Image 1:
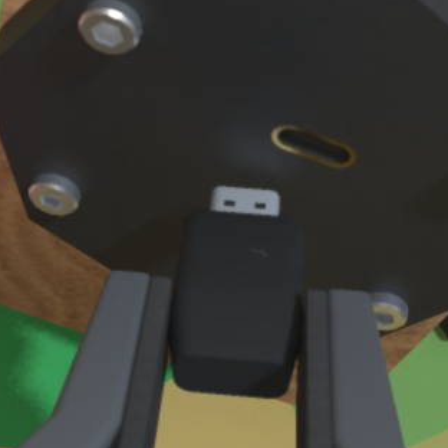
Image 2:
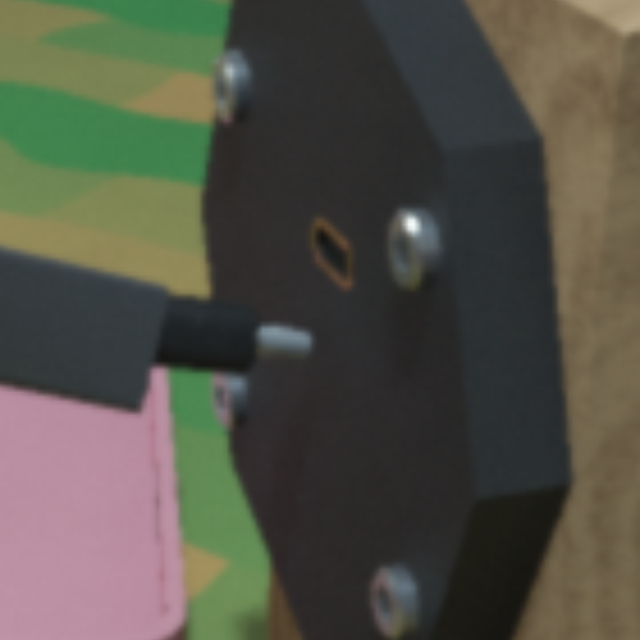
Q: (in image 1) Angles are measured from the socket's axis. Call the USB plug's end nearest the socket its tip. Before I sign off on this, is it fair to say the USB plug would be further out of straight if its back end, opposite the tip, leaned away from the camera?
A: No
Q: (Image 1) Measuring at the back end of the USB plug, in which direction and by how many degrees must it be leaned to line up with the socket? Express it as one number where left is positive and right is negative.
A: +6°
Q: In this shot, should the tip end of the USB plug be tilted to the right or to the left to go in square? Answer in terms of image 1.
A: It should be tilted to the right.
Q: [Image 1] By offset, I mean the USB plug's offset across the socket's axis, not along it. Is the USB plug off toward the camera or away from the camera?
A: away from the camera
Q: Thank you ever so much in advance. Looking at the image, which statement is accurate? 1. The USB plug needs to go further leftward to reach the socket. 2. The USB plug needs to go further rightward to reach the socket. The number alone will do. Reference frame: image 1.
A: 2
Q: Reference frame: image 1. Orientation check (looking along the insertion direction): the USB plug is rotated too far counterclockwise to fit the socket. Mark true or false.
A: True
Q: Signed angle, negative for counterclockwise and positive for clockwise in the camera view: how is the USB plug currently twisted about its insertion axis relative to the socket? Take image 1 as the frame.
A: -17°
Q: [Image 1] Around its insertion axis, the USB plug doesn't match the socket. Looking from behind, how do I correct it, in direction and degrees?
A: Clockwise by 17°
